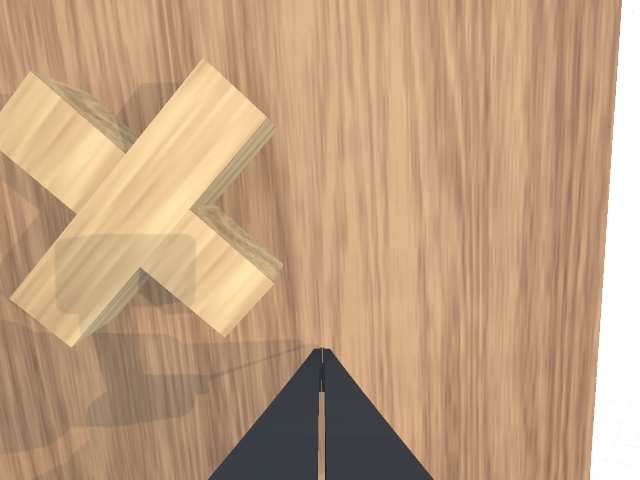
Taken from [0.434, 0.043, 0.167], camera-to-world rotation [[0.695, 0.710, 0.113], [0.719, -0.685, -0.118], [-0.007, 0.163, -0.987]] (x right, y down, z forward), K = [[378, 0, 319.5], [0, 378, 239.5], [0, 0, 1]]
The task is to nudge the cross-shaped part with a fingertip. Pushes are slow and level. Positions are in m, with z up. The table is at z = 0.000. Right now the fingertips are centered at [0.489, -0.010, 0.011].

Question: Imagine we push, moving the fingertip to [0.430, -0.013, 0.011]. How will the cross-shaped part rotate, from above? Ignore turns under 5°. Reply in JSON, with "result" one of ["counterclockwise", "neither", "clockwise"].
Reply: {"result": "neither"}

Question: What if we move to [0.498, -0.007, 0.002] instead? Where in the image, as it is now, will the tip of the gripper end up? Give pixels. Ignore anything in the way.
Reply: [340, 352]

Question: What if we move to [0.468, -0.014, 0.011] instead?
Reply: [281, 325]

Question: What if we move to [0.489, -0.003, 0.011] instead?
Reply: [332, 341]
